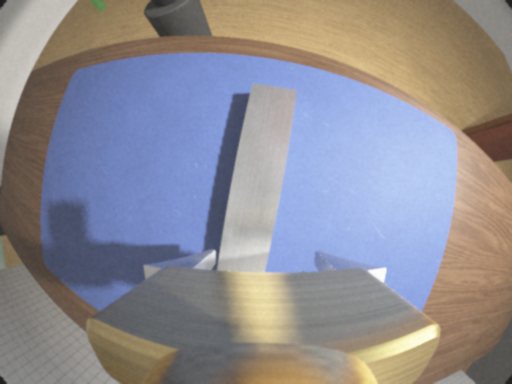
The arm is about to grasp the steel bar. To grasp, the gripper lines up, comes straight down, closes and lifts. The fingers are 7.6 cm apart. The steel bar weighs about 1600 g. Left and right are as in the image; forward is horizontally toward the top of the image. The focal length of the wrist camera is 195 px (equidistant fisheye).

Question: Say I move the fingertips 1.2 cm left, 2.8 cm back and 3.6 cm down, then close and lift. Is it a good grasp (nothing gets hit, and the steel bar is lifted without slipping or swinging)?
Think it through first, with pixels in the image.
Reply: Open fingertips: (214, 270) and (291, 273)
Their height above the table: 0.7 cm
Way in: clear.
The fingers overlap it by 1.3 cm from their tips.
Width at the pads: 4.3 cm
Once gripped, the pads press on it about 5° from head-on.
Weight: about 1600 g
Center of mass: (252, 212), 6.1 cm horizontally from the middle of where it's gripped
That's more twist than the pads can resist.
Answer: No.

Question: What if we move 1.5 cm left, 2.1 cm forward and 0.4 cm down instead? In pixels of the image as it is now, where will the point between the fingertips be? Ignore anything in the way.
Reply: (245, 230)

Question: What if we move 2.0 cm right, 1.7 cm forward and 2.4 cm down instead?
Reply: (289, 230)
